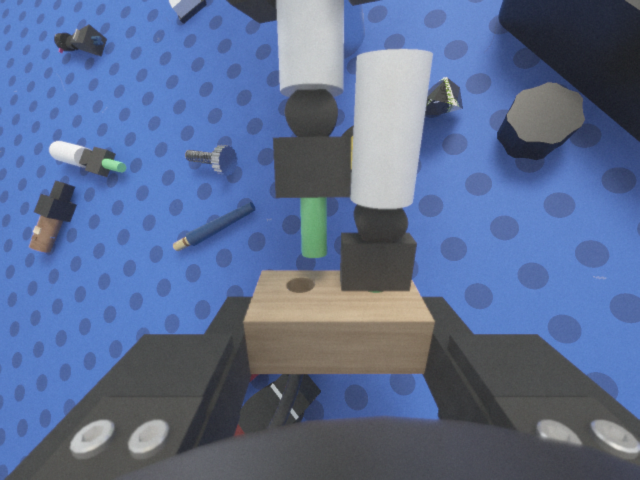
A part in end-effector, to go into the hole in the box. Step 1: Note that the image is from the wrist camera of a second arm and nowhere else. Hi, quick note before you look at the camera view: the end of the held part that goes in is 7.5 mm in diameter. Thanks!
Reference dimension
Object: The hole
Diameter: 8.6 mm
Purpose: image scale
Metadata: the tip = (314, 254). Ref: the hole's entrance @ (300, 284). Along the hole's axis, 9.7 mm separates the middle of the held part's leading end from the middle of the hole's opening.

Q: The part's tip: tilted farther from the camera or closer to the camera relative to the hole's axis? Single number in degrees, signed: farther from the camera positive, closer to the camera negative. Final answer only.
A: -10
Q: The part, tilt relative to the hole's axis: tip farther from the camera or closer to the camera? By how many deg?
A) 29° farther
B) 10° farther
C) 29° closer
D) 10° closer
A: D
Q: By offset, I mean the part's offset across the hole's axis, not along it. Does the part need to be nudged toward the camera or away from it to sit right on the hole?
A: Toward it
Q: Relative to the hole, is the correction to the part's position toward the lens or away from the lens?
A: Toward the lens
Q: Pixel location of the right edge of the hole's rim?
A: (314, 284)
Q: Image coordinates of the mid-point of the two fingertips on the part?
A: (309, 2)
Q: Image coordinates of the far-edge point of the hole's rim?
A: (300, 277)
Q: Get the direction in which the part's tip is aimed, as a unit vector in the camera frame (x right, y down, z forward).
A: [0.01, 0.97, 0.24]
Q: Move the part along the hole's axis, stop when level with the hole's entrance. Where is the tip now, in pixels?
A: (314, 282)
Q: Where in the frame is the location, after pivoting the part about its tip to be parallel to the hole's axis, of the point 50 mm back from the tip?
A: (312, 56)
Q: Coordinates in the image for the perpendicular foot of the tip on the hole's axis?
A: (299, 256)
